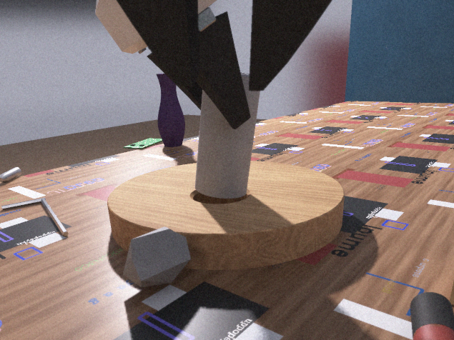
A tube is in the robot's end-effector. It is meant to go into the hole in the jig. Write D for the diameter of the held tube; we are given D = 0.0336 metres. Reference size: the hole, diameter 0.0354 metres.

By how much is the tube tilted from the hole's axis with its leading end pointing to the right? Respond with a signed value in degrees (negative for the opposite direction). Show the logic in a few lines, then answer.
Leading end at [220, 189]
30 mm back along its center line: [225, 143]
If it were straight, that would be at [218, 143]
The difference has a component of 6.8 px to the right
At about 1.62 px/mm, that's 6.8 / 1.62 = 4.2 mm
Its back end leans asin(4.2 / 30) = 8° that way, so its leading end points to the left
Answer: -8
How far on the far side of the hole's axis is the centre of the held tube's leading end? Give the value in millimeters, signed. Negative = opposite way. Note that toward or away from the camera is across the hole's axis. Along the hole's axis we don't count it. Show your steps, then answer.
Leading end at [220, 189], hole at [220, 193]
Gap along the axis ≈ 2.5 mm
Pushed straight in, it lands at [220, 193]
Its miss has a component of 0.6 px further from the camera
Scale that way ≈ 0.48 px/mm
Offset = 0.6 / 0.48 = 1.2 mm
Answer: 1.2
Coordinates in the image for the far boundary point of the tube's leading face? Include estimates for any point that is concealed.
[220, 181]
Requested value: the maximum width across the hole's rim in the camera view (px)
55 px
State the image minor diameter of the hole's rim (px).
17 px
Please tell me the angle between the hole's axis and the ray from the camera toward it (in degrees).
72 degrees
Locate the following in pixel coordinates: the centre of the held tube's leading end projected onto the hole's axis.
[220, 190]
